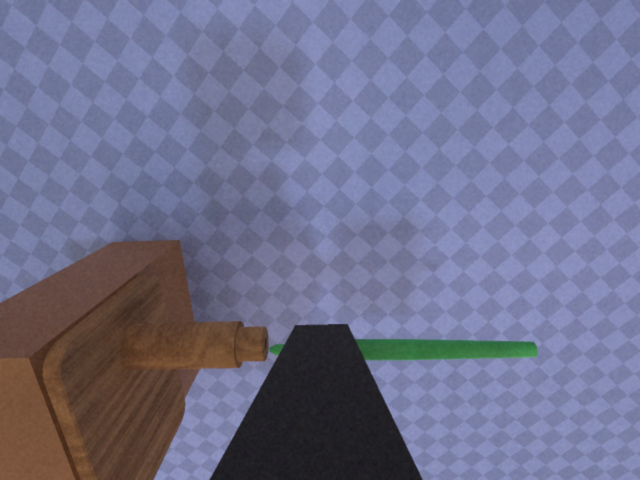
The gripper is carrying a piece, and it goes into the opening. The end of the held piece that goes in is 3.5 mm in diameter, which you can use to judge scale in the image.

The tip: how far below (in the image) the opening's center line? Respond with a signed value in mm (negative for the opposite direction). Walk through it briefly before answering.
Tip at (269, 349), opening at (265, 343)
Gap along the axis ≈ 1.9 mm
Pushed straight in, it lands at (264, 349)
Its miss has a component of 6.1 px toward the bottom of the picture
Scale that way ≈ 3.07 px/mm
Offset = 6.1 / 3.07 = 2.0 mm
Answer: 2.0

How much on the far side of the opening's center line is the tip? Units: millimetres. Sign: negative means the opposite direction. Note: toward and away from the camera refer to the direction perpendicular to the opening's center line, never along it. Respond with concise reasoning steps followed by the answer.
Tip at (269, 349), opening at (265, 343)
Gap along the axis ≈ 1.9 mm
Pushed straight in, it lands at (264, 349)
Its miss has a component of 1.6 px to the near side
Scale that way ≈ 0.54 px/mm
Offset = 1.6 / 0.54 = 3.0 mm
Answer: -3.0

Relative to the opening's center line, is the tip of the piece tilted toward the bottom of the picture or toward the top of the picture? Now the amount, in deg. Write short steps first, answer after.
Tip at (269, 349)
50 mm back along its center line: (422, 349)
If it were straight, that would be at (420, 346)
The difference has a component of 2.8 px toward the bottom of the picture
At about 3.22 px/mm, that's 2.8 / 3.22 = 0.9 mm
Its back end leans asin(0.9 / 50) = 1° that way, so its tip points toward the top of the picture
Answer: Up, 1°

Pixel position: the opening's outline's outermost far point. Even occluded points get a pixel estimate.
(266, 343)

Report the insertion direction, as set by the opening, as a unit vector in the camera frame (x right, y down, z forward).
[-1.00, 0.03, 0.04]

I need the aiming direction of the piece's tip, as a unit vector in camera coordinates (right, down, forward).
[-1.00, 0.03, 0.08]
